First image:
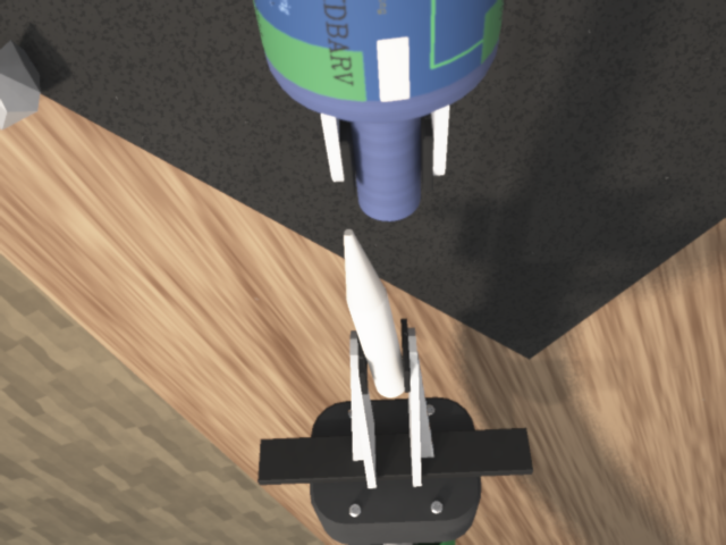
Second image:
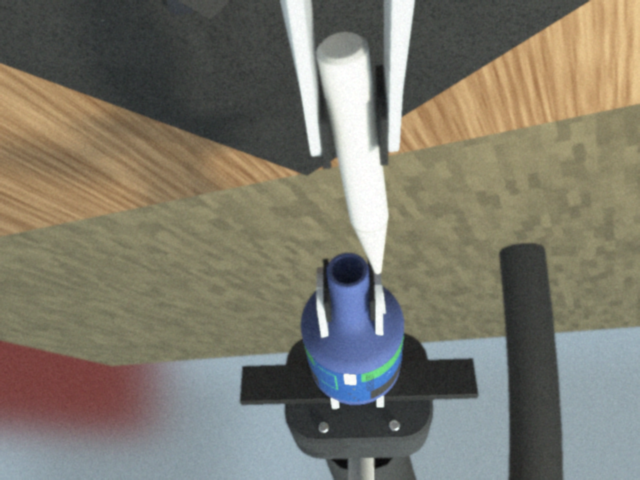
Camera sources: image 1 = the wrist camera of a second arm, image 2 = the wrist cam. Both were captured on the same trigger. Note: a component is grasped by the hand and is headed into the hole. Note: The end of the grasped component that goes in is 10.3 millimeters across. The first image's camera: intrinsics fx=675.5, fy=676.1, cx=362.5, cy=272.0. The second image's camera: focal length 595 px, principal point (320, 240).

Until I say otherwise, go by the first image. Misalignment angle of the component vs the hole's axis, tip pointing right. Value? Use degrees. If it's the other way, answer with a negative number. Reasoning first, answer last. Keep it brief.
Tip at (348, 232)
50 mm back along its center line: (377, 333)
If it were straight, that would be at (363, 343)
The difference has a component of 15.0 px right
At about 3.46 px/mm, that's 15.0 / 3.46 = 4.3 mm
Its back end leans asin(4.3 / 50) = 5° that way, so its tip points left
Answer: -5

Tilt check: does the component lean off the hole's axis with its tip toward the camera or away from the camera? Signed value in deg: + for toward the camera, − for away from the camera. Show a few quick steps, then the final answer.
Tip at (348, 232)
50 mm back along its center line: (377, 333)
If it were straight, that would be at (363, 343)
The difference has a component of 7.9 px away from the camera
At about 2.99 px/mm, that's 7.9 / 2.99 = 2.6 mm
Its back end leans asin(2.6 / 50) = 3° that way, so its tip points toward the camera
Answer: 3

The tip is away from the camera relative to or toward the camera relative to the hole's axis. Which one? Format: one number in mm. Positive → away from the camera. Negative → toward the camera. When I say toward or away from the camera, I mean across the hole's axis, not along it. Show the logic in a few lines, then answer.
The first image: tip at (348, 232), hole at (389, 198)
The second image: tip at (377, 270), hole at (347, 269)
Let g be the gap along the axis, d the offset away from the first image's camera, and s the offset to the right in the first image
s ≈ -10.0 mm
In the first image it looks 7.2 mm out along the axis: 0.67 g - 0.74 d - 0.04 s = 7.2
In the second image it looks -1.2 mm out along the axis: 0.5 g + 0.86 d + 0.08 s = -1.2
Solving: g = 5.9 mm, d = -3.9 mm
Answer: -3.9

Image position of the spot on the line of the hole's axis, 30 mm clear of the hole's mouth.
(393, 276)

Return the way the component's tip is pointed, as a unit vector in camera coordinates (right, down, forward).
[-0.15, -0.54, -0.83]

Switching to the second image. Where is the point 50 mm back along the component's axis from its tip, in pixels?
(360, 164)

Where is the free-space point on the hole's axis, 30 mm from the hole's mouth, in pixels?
(343, 218)

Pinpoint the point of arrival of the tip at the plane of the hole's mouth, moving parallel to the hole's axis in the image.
(377, 279)

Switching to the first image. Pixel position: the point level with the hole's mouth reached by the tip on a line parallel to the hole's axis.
(346, 215)

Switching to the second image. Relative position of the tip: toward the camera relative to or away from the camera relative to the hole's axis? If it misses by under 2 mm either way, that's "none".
toward

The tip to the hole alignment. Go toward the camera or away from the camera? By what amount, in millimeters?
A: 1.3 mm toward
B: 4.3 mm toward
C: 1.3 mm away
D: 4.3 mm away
D
